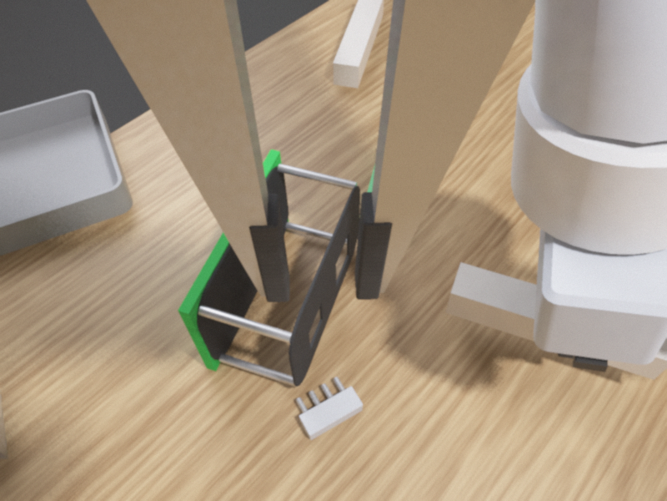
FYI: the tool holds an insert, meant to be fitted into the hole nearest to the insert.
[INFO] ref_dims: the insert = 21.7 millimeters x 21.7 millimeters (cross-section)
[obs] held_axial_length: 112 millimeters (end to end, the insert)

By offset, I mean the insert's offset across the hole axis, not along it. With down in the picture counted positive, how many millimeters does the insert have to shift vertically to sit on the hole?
1.4 mm

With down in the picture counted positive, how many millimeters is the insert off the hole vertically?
-1.4 mm

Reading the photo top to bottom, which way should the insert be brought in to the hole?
Toward the bottom

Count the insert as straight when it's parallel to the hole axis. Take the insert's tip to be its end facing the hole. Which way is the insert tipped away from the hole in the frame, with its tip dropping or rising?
rising

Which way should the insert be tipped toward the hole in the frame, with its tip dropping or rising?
dropping

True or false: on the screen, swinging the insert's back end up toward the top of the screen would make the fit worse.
False

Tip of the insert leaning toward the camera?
No

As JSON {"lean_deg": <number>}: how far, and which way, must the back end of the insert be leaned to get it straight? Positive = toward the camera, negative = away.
{"lean_deg": -3}

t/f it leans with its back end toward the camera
true
